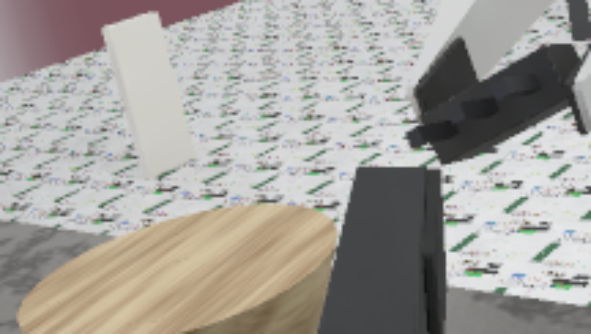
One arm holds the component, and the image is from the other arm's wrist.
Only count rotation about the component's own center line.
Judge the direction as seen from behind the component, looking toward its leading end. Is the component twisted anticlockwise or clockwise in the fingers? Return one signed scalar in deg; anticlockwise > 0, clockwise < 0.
-24
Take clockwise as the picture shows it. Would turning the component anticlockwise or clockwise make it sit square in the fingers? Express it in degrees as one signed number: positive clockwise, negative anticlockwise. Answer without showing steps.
24
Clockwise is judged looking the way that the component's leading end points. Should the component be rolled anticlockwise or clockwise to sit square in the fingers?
Anticlockwise
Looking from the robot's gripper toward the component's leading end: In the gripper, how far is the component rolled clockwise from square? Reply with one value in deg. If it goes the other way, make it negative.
24
